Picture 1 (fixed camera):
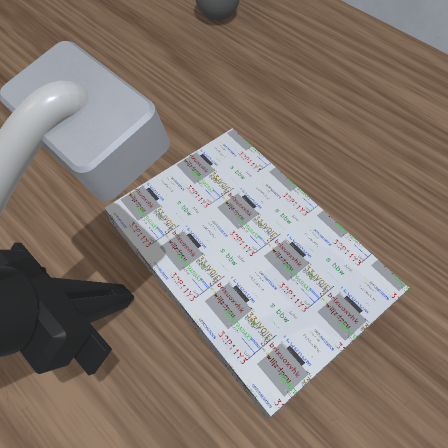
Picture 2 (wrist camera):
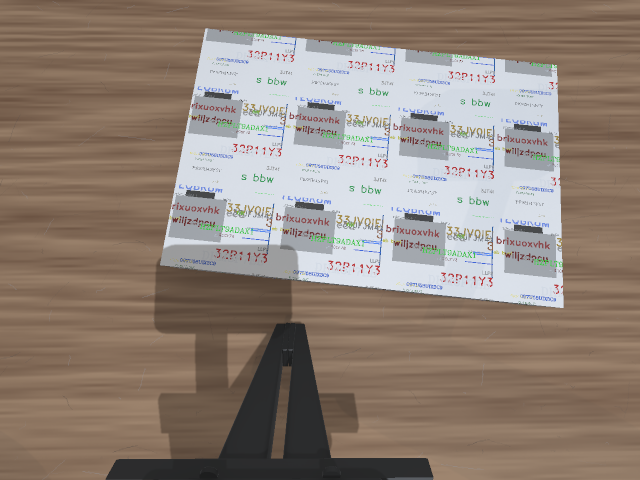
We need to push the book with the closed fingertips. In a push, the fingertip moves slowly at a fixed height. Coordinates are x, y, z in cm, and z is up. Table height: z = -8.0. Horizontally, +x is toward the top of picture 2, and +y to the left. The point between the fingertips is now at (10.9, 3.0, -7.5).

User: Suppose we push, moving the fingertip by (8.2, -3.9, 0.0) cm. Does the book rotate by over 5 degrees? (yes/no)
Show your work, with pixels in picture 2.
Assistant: The push goes from (290, 330) to (364, 175).
In picture 2, it goes mostly up.
The center of mass is at (368, 166). Projected to the push's height, it's at (366, 170).
The push's line passes through the center of mass.
Pushing up, through the center of mass, slides it with almost no turn.
Answer: no
